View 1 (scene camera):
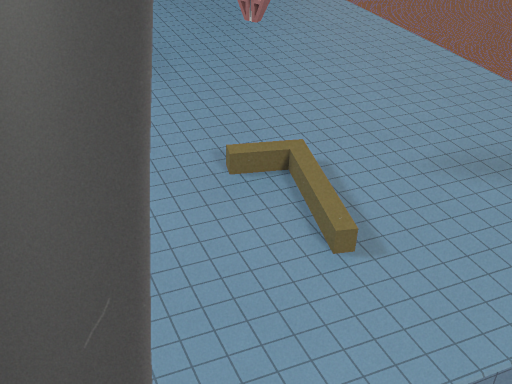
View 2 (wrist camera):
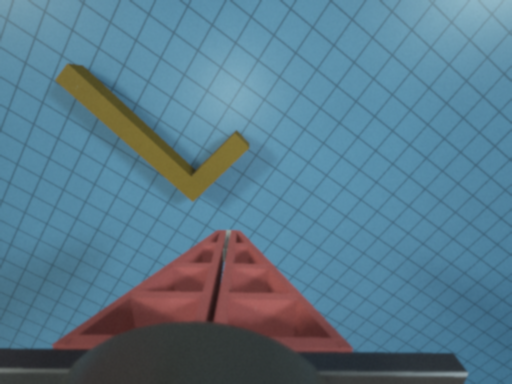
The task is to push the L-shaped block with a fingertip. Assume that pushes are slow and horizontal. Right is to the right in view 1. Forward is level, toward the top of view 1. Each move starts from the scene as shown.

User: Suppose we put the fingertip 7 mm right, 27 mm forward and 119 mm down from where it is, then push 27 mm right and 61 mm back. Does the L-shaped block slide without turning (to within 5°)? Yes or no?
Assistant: Yes

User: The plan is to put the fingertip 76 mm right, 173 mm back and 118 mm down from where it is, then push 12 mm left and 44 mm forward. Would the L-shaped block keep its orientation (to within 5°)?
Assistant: Yes

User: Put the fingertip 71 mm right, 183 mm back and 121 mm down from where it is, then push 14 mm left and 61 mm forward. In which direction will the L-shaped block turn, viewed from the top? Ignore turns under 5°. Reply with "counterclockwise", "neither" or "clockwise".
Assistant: neither

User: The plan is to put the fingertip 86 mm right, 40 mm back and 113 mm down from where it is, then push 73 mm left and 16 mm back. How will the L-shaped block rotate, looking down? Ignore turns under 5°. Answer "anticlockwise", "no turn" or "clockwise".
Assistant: anticlockwise

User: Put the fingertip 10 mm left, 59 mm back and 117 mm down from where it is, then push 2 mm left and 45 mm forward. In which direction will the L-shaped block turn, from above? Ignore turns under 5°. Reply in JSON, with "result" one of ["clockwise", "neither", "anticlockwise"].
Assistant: {"result": "clockwise"}

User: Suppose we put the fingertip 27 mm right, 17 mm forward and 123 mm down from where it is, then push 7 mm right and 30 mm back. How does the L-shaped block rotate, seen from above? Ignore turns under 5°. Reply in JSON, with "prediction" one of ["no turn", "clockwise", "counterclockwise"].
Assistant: {"prediction": "no turn"}

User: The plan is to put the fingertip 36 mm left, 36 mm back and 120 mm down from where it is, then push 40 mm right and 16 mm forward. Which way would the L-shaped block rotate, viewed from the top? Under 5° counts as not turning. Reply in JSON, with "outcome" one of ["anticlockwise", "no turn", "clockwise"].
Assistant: {"outcome": "clockwise"}

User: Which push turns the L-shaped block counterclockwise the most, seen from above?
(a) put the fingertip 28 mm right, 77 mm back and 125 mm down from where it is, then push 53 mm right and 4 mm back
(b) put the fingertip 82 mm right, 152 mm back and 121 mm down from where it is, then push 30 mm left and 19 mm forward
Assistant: (a)

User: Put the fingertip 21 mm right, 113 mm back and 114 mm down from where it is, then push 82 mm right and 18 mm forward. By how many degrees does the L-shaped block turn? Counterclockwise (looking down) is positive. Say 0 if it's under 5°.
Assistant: 32

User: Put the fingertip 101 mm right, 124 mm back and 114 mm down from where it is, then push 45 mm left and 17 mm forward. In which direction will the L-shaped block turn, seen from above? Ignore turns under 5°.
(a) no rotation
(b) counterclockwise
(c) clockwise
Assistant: c

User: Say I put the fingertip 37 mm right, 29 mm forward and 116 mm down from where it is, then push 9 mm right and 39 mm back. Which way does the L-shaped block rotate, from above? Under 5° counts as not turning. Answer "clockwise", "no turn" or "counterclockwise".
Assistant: no turn
